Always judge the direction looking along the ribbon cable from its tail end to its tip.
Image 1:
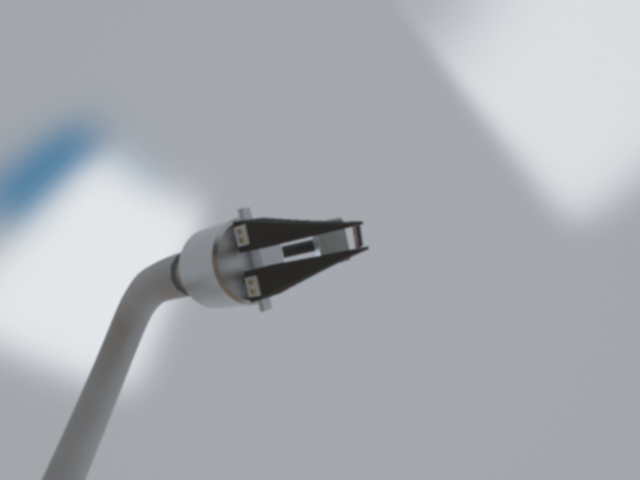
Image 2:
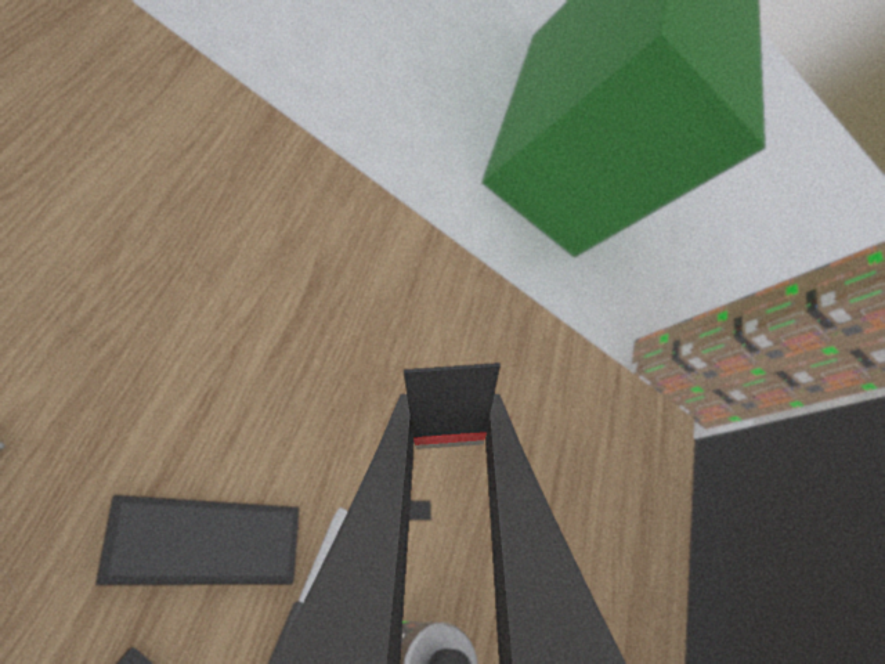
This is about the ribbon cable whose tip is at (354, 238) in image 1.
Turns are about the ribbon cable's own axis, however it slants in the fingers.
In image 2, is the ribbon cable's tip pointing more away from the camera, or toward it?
Away
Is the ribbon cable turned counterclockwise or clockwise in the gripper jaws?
Counterclockwise
